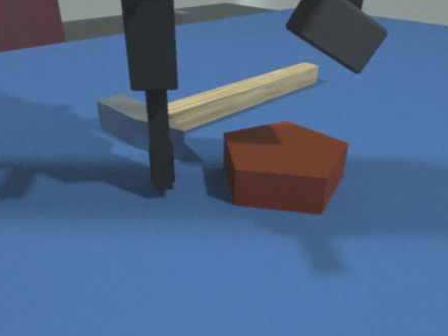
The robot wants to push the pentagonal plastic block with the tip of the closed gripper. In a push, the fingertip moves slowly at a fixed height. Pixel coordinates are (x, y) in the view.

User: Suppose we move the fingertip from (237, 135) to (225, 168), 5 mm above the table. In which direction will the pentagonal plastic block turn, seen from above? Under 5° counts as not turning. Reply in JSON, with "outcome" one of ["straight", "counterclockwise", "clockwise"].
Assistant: {"outcome": "counterclockwise"}
